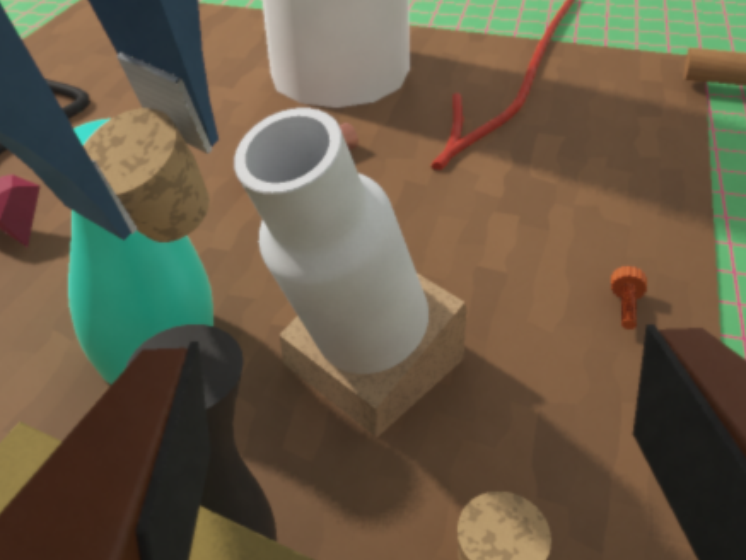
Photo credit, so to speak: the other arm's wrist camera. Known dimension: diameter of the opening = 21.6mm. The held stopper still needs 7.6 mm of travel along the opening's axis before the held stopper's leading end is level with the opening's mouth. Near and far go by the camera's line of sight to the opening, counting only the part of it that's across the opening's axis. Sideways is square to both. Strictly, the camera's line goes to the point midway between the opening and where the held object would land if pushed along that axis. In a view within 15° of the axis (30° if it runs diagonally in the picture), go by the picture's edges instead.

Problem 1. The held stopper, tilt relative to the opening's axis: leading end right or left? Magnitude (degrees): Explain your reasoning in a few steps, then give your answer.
Leading end at [175, 210]
20 mm back along its center line: [130, 156]
If it were straight, that would be at [133, 152]
The difference has a component of 4.7 px left
At about 5.01 px/mm, that's 4.7 / 5.01 = 0.9 mm
Its tail end leans asin(0.9 / 20) = 3° that way, so its leading end points right
Answer: 3° right
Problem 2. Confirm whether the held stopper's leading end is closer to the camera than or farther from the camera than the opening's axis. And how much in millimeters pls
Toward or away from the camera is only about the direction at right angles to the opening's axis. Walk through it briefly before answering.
Leading end at [175, 210], opening at [287, 148]
Gap along the axis ≈ 7.6 mm
Pushed straight in, it lands at [189, 230]
Its miss has a component of 22.1 px closer to the camera
Scale that way ≈ 2.98 px/mm
Offset = 22.1 / 2.98 = 7.4 mm
Answer: 7.4 mm closer
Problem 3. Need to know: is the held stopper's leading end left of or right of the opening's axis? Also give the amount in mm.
29.4 mm left
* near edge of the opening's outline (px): [305, 174]
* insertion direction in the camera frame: [0.25, 0.63, 0.73]
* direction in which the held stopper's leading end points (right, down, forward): [0.27, 0.59, 0.76]
